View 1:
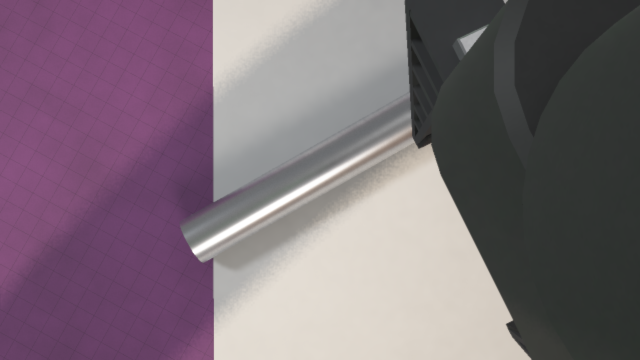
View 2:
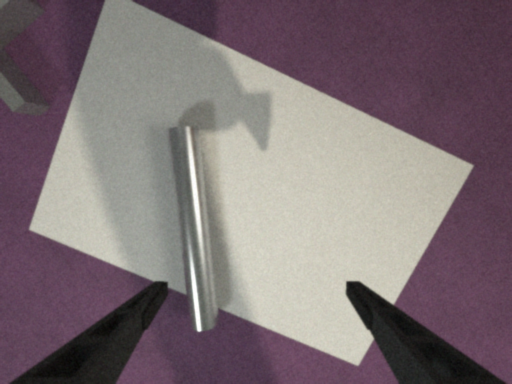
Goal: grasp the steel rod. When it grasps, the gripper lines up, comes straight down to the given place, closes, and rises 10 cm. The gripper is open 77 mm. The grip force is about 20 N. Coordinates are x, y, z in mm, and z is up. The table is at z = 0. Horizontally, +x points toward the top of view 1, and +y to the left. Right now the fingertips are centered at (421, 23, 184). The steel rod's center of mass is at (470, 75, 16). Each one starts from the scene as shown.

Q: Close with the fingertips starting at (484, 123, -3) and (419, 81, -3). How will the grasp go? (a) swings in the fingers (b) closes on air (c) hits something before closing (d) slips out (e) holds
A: c

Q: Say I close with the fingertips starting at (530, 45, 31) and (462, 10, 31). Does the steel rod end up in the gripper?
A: No

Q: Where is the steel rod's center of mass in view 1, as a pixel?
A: (331, 162)

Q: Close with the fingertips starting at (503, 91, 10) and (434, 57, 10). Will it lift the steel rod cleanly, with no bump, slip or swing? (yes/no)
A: yes

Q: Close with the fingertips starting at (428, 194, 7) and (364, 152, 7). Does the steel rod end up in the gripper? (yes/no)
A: no

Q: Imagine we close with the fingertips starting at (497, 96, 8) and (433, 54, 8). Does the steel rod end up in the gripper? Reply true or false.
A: true
